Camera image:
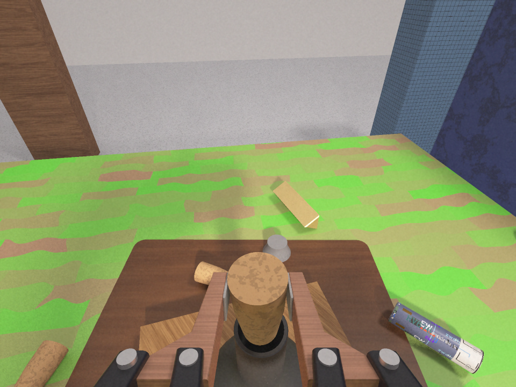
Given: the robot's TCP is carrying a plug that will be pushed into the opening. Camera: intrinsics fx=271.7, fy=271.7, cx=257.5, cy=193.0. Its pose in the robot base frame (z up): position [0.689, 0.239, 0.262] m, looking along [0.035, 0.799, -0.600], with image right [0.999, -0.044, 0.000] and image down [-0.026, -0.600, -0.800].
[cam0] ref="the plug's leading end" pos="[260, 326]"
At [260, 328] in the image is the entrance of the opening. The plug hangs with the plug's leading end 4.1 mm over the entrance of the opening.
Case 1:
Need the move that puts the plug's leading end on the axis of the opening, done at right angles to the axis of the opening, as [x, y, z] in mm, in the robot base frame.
[0.4, 1.3, 0.0]

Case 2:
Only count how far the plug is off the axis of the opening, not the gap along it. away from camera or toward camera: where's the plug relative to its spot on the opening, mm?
toward camera, 1.3 mm

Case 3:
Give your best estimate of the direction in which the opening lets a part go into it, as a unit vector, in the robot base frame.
[0.00, 0.00, -1.00]

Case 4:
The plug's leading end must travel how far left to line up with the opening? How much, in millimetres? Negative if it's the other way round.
-0.4

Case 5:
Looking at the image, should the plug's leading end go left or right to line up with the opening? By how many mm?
0.4 mm right

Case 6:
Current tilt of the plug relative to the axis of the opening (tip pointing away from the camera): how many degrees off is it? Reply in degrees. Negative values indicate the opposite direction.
2

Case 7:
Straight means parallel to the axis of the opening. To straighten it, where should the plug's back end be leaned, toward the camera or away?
It should be leaned away from the camera.

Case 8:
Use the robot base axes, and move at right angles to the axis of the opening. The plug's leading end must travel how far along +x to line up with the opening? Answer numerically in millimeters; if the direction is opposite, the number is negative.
0.4

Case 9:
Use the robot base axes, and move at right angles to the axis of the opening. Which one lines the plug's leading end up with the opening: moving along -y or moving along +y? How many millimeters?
1.3 mm +y

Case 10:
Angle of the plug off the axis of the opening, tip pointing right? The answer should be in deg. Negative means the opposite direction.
2
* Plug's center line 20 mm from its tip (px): [259, 303]
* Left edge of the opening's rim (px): [237, 327]
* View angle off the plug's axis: 25°
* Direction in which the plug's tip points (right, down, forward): [0.03, 0.77, 0.63]
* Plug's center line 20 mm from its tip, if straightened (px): [260, 301]
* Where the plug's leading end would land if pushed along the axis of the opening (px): [260, 330]
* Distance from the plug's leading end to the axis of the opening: 1.4 mm
